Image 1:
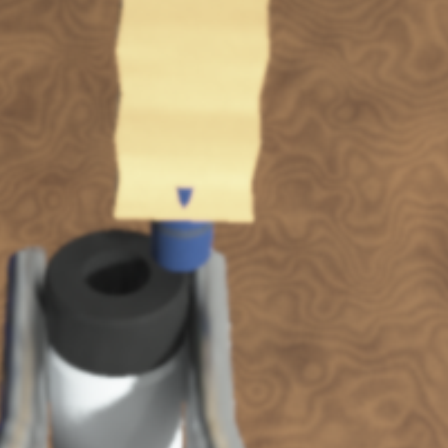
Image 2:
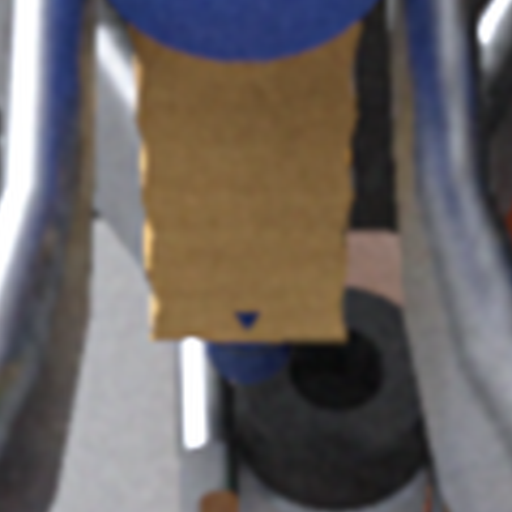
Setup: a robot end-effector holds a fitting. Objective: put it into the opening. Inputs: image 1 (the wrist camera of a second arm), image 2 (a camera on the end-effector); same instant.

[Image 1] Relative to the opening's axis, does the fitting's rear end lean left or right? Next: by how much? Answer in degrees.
1 deg right
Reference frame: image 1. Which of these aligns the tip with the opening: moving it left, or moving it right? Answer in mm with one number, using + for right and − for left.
-5
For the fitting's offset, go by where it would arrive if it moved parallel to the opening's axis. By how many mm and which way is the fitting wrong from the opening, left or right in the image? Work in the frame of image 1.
5 mm right
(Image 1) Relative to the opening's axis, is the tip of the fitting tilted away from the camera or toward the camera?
Toward
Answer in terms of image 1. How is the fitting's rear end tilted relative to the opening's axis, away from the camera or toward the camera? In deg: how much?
2 deg away
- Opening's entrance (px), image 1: (116, 272)
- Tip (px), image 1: (180, 252)
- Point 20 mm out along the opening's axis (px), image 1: (116, 64)
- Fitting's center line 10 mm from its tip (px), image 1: (186, 149)
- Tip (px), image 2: (247, 346)
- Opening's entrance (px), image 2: (337, 368)
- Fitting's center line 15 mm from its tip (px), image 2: (246, 206)
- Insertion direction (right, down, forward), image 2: [0.00, 0.61, 0.79]
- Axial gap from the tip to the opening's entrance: 2 mm
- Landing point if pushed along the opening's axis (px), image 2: (247, 368)
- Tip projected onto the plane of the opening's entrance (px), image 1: (179, 274)
